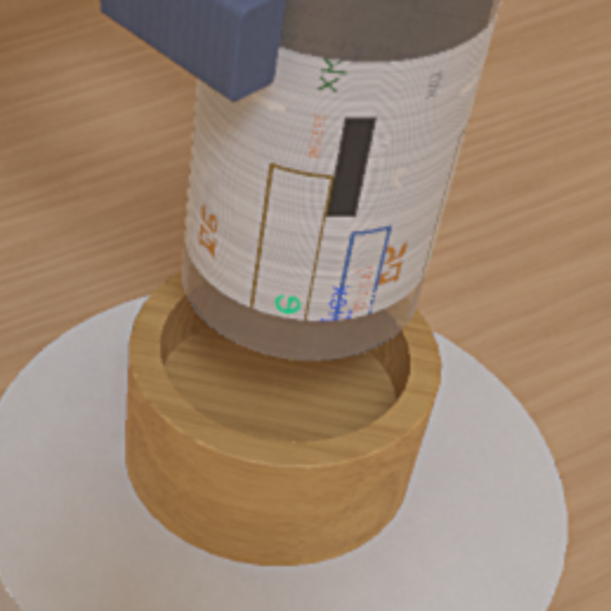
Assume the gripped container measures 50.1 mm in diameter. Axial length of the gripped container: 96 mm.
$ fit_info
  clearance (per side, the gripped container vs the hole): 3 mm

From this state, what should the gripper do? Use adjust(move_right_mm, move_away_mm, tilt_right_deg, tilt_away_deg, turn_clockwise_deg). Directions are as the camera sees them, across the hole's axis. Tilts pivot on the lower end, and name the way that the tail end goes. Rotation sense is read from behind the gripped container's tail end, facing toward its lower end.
adjust(-0.6, -0.5, 0, 0, 0)
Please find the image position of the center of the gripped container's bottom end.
[298, 284]
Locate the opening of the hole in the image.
[284, 349]
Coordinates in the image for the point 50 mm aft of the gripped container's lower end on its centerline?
[336, 71]
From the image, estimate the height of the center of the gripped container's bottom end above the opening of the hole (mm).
18.5 mm
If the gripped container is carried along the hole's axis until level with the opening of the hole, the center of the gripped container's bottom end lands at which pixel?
[287, 348]
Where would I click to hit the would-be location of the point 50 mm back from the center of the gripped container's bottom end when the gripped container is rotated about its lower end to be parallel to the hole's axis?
[336, 72]
